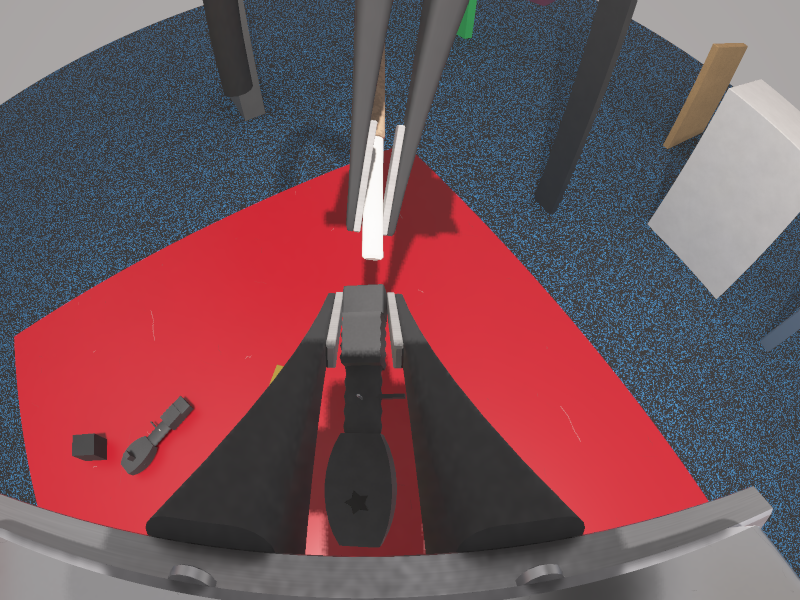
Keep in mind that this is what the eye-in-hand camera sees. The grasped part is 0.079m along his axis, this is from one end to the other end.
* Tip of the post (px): [372, 259]
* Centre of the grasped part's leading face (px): [365, 290]
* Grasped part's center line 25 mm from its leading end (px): [363, 366]
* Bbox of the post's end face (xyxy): [364, 257, 380, 260]
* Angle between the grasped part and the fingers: 47.5 deg
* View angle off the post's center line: 62.8 deg
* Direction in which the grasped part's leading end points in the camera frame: [0.00, -0.93, 0.37]
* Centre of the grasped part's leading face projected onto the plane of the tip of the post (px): [366, 263]
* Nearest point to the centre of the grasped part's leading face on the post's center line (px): [372, 286]
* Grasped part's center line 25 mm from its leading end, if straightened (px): [365, 366]
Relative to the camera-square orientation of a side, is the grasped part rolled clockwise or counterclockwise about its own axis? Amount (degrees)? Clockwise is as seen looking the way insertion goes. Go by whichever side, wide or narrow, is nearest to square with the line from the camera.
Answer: 10.9 deg counterclockwise
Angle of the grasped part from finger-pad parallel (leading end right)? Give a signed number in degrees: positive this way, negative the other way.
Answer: 0.9
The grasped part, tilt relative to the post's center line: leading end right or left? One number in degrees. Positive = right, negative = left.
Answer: 0.9
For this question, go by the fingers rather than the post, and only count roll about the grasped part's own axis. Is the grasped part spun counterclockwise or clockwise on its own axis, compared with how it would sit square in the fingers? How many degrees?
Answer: 10.6 deg counterclockwise
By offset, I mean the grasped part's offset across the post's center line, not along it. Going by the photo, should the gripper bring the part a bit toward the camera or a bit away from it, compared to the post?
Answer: A bit toward the camera, 3 mm.
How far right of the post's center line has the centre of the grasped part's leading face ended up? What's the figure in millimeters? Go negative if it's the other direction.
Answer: -2
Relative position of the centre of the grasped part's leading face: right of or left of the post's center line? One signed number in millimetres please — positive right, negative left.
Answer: -2
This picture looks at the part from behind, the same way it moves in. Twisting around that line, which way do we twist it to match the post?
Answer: Clockwise.
